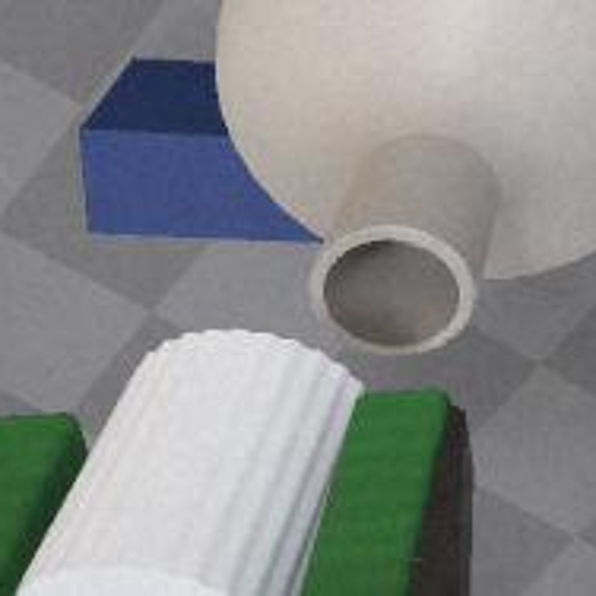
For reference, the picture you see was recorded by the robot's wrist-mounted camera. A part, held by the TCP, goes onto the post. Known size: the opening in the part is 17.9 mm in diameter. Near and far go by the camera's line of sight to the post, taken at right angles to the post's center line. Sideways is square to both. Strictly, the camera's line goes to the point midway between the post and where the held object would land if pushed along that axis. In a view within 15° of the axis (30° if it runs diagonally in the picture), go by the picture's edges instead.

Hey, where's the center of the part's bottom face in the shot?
[257, 410]
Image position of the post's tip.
[391, 294]
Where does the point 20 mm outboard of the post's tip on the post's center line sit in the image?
[338, 447]
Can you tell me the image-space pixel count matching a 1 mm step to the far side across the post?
7.6
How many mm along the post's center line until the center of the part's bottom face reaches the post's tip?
21.3 mm
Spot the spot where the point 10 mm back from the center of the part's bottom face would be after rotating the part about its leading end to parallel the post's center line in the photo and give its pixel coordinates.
[216, 504]
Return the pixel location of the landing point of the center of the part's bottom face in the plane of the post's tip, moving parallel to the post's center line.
[325, 249]
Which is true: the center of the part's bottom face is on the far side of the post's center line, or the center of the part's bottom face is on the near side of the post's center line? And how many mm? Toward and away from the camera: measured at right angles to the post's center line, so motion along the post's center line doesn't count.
3.3 mm to the near side
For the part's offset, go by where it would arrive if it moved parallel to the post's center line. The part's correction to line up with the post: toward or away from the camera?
Away
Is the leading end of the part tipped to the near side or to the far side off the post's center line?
near side
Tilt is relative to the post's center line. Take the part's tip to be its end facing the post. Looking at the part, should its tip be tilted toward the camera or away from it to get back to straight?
away
